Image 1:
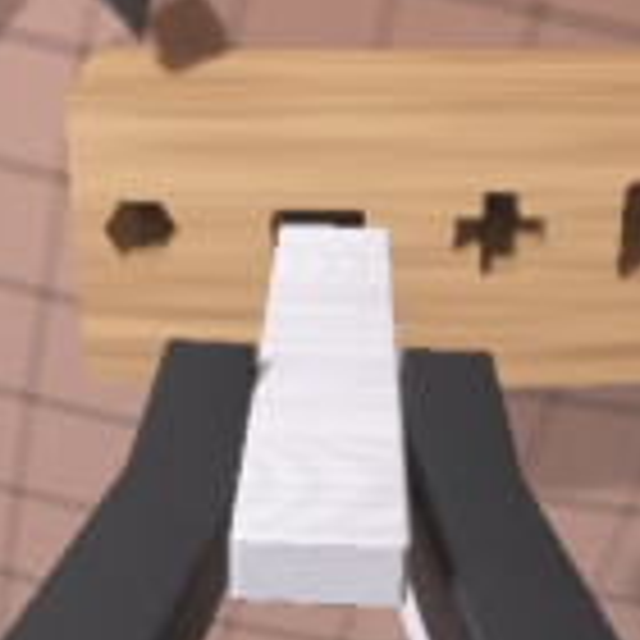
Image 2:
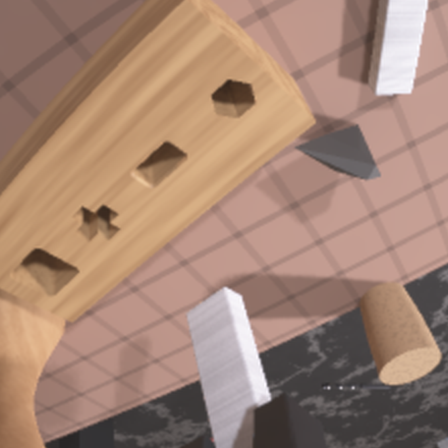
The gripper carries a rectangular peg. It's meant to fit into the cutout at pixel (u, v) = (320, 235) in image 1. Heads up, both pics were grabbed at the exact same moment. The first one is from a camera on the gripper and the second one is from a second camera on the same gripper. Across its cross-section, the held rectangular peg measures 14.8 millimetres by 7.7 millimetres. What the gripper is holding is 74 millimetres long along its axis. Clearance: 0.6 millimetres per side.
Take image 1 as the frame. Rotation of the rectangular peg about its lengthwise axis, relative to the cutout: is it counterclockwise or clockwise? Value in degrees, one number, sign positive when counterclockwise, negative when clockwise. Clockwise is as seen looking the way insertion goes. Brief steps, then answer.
Across its leading end, its midline runs from (284, 249) to (383, 253)
Matched to the cutout, that would run from (284, 251) to (383, 251)
So it's rolled about 2° clockwise
So: -2

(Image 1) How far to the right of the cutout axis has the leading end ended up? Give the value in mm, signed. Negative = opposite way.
+2.2

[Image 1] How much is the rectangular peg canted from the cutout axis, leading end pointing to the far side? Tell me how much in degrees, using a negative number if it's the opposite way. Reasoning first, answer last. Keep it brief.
Leading end at (334, 251)
50 mm back along its center line: (326, 433)
If it were straight, that would be at (325, 469)
The difference has a component of 34.4 px to the near side
At about 7.81 px/mm, that's 34.4 / 7.81 = 4.4 mm
Its rear end leans asin(4.4 / 50) = 5° that way, so its leading end points to the far side
So: +5

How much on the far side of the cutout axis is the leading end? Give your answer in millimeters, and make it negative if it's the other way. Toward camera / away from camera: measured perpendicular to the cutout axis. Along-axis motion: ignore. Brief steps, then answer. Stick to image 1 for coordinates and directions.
Image 1: leading end at (334, 251), cutout at (320, 235)
Image 2: leading end at (213, 303), cutout at (159, 165)
Let g be the gap along the axis, d the offset away from image 1's camera, and s the offset to the right in image 1
s ≈ 2.2 mm
In image 1 it looks 2.2 mm out along the axis: 0.44 g + 0.9 d - 0.01 s = 2.2
In image 2 it looks 39.3 mm out along the axis: 0.6 g - 0.61 d + 0.52 s = 39.3
Solving: g = 44.2 mm, d = -19.1 mm
So: -19.1
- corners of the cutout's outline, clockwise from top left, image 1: (274, 212), (366, 212), (365, 257), (275, 256)
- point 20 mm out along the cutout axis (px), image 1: (317, 289)
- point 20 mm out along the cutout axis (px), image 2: (163, 206)
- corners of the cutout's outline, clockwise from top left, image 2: (131, 173), (166, 141), (186, 156), (152, 187)
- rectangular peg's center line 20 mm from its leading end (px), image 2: (228, 365)
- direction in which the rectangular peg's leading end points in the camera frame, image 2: [-0.23, -0.74, 0.63]
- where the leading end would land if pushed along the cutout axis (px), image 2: (194, 200)
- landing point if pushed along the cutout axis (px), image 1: (338, 134)
